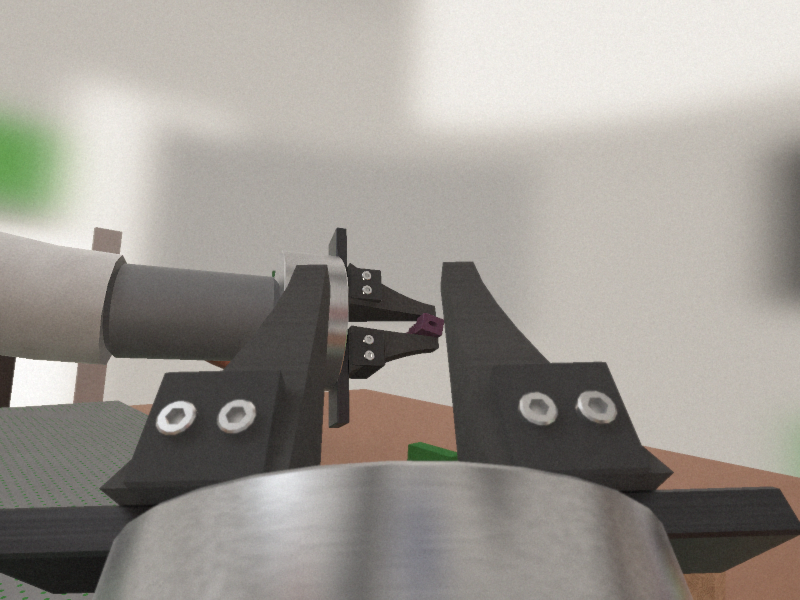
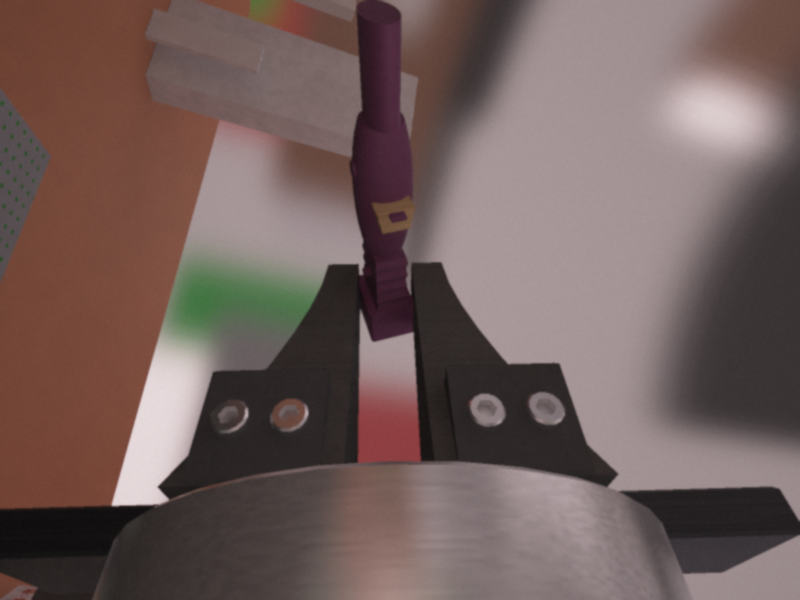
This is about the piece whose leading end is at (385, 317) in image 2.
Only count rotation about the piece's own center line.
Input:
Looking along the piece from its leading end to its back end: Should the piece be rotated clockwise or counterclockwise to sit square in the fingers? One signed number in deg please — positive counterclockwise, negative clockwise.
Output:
15.6

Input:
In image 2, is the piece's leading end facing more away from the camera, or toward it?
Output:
Away

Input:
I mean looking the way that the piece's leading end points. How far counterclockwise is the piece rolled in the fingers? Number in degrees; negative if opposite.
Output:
15.6

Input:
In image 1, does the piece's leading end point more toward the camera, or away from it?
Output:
Toward

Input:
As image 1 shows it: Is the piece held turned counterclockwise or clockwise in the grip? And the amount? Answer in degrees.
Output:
15.6° clockwise
